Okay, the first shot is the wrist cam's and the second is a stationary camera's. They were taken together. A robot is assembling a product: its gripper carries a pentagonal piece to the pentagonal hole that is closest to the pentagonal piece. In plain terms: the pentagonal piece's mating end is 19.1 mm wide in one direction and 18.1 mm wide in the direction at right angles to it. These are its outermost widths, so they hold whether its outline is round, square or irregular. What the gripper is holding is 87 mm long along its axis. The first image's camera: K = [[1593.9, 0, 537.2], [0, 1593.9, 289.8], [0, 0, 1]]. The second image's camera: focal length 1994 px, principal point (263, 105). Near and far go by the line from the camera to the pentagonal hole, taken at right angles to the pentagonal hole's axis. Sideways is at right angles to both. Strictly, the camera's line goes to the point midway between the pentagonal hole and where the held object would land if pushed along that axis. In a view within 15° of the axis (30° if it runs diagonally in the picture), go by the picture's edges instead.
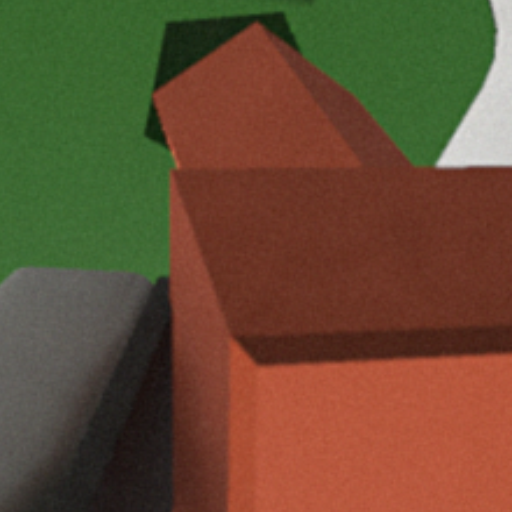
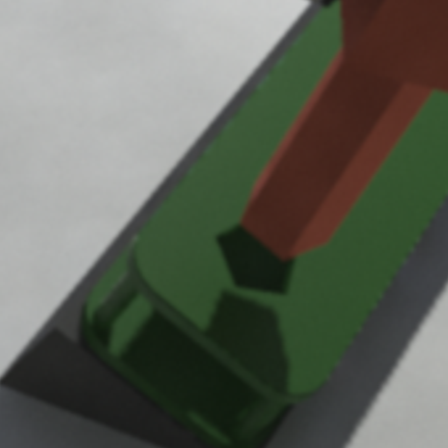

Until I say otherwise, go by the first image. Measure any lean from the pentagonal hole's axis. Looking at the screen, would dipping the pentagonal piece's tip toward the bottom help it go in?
Yes

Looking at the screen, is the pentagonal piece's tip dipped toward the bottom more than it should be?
No

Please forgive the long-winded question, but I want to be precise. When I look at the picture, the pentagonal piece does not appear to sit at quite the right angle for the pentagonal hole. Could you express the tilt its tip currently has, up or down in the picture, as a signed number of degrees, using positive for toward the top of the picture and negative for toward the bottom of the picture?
+5°

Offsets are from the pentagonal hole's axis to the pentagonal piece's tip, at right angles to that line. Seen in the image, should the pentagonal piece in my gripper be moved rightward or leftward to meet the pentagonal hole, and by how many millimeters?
Leftward, 1.0 mm

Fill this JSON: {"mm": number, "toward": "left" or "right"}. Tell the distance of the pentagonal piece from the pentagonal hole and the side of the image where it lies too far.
{"mm": 1.0, "toward": "right"}

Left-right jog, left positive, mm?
1.0 mm

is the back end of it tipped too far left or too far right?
right

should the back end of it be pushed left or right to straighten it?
left

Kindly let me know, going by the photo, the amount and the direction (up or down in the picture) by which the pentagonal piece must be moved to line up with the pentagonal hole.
Up, 0.6 mm

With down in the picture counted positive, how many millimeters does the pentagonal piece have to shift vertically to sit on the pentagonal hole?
-0.6 mm
